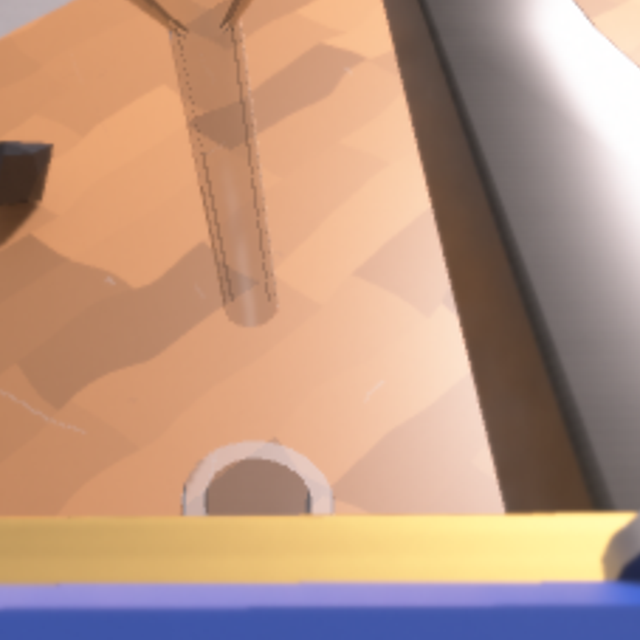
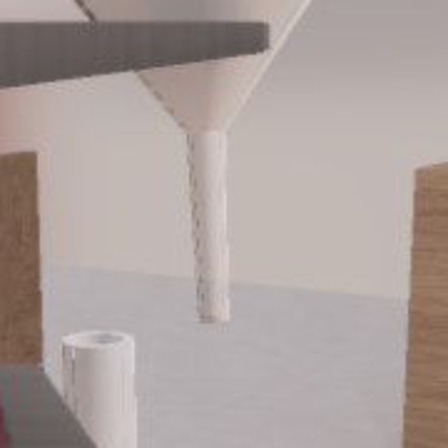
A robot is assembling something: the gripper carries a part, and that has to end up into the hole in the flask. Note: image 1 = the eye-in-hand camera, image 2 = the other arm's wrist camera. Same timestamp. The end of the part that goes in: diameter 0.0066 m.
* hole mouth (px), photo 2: [98, 339]
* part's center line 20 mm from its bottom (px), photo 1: [224, 142]

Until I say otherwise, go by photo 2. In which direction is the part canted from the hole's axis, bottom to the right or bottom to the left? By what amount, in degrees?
2° right

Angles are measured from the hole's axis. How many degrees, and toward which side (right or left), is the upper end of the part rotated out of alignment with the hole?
2° to the left

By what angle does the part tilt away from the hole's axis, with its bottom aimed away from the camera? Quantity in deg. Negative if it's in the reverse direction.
-8

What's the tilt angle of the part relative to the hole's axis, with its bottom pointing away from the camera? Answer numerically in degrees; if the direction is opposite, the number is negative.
-8
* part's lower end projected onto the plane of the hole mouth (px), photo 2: [213, 334]
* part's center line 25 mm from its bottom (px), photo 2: [207, 182]
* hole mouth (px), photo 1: [258, 501]
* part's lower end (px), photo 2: [213, 321]
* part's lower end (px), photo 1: [251, 307]
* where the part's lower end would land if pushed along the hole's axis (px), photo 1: [251, 326]
